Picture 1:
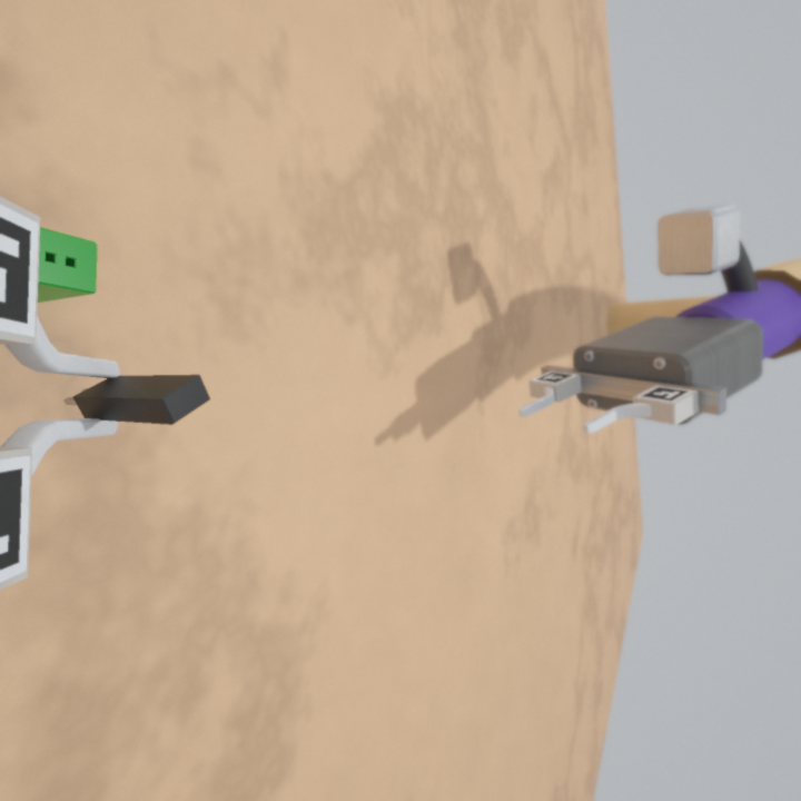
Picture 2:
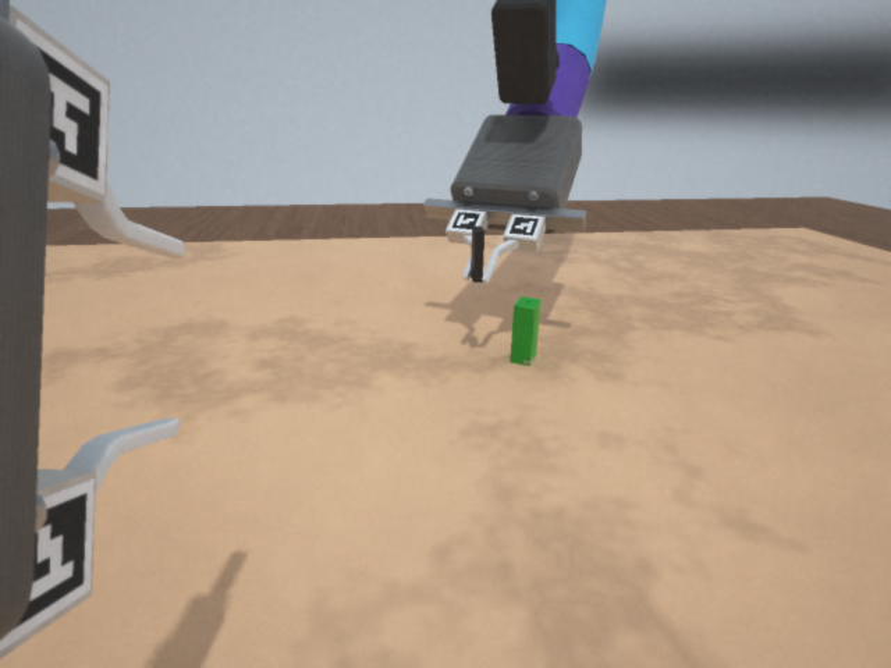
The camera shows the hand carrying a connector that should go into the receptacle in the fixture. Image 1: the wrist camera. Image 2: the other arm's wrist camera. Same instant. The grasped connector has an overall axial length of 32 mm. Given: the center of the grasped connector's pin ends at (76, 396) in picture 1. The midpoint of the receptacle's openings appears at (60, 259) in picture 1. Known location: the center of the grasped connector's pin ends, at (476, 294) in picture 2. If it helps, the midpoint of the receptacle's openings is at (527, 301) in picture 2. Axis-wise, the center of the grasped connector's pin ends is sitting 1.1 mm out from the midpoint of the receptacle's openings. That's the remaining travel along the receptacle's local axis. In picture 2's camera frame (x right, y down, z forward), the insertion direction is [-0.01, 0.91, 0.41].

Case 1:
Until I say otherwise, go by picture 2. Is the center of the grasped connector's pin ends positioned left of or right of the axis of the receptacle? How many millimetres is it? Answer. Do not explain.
left, 24.9 mm
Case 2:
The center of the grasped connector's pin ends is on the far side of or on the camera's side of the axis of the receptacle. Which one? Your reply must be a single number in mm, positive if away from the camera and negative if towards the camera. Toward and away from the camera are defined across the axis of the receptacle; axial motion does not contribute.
+3.9
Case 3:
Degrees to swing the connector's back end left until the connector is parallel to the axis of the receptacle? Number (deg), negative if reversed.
0
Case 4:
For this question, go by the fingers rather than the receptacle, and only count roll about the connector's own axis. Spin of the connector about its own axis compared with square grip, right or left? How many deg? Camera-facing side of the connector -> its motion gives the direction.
right, 30°
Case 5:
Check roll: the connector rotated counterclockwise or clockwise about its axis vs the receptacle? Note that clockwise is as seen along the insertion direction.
counterclockwise
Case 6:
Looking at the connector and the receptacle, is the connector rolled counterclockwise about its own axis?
yes
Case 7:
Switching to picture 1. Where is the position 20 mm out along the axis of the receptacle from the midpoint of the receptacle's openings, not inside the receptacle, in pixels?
(124, 244)
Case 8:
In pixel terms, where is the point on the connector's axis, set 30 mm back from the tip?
(178, 398)
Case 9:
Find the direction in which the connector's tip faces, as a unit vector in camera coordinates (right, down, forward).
[-0.85, -0.01, 0.53]
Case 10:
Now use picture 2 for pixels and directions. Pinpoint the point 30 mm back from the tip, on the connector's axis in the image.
(478, 233)
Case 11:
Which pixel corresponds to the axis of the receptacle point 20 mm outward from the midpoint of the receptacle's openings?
(531, 261)
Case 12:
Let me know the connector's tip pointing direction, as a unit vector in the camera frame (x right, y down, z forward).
[-0.01, 0.91, 0.41]
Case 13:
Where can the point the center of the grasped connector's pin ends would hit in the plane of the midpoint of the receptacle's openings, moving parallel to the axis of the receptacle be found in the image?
(475, 296)
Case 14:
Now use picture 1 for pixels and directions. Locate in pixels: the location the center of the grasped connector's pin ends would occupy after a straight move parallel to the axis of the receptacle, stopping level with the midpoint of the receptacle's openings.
(72, 396)
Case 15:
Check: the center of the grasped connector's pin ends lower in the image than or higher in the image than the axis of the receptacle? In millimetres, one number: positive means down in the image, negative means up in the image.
+25.0
